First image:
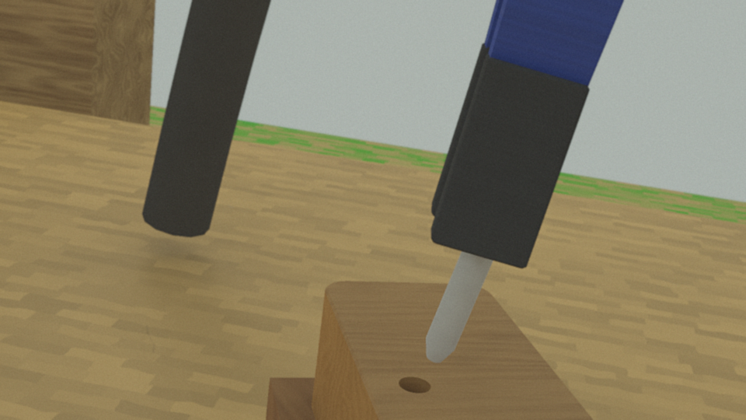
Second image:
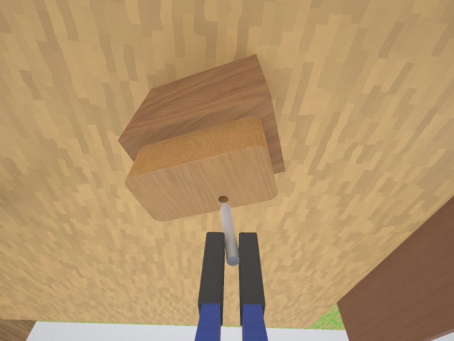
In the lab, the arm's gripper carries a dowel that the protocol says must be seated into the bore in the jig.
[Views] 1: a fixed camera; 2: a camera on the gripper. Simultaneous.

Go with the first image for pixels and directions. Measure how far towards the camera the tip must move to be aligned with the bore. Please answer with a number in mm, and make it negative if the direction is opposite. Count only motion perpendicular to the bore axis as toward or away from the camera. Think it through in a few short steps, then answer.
The first image: tip at [434, 357], bore at [414, 384]
The second image: tip at [224, 205], bore at [223, 199]
Let g be the gap along the axis, d the offset away from the first image's camera, and s the offset to the right in the first image
s ≈ 3.3 mm
In the first image it looks 6.5 mm out along the axis: 0.88 g + 0.47 d = 6.5
In the second image it looks 1.2 mm across the axis (right is positive): -1.0 d + 0.02 s = 1.2
Solving: g = 8.0 mm, d = -1.1 mm
Final answer: -1.1

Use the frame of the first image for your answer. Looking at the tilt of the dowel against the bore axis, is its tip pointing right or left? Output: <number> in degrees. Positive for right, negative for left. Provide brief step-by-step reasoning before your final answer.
Tip at [434, 357]
20 mm back along its center line: [466, 282]
If it were straight, that would be at [447, 274]
The difference has a component of 19.3 px right
At about 4.73 px/mm, that's 19.3 / 4.73 = 4.1 mm
Its rear end leans asin(4.1 / 20) = 12° that way, so its tip points left
Final answer: -12

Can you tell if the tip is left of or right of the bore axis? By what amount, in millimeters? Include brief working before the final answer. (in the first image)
Tip at [434, 357], bore at [414, 384]
Gap along the axis ≈ 8.0 mm
Pushed straight in, it lands at [429, 389]
Its miss has a component of 15.0 px right
Scale that way ≈ 4.49 px/mm
Offset = 15.0 / 4.49 = 3.3 mm
Final answer: right, 3.3 mm

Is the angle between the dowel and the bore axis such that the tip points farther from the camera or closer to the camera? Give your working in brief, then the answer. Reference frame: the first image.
If it were straight, the dowel would be seen about 64° from end-on
It's seen about 59° from end-on
Its rear end leans 64 - 59 = 5° closer to the camera, so its tip points farther from the camera
Final answer: farther
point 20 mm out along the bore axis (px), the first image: [427, 303]
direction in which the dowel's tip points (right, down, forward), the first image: [-0.31, 0.86, 0.41]
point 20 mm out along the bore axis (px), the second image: [222, 223]
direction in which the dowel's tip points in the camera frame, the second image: [-0.10, -0.49, 0.86]
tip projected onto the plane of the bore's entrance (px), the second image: [225, 196]

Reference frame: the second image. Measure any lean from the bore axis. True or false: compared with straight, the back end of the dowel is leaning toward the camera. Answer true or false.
true

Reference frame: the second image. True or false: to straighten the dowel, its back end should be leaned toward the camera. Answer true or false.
false
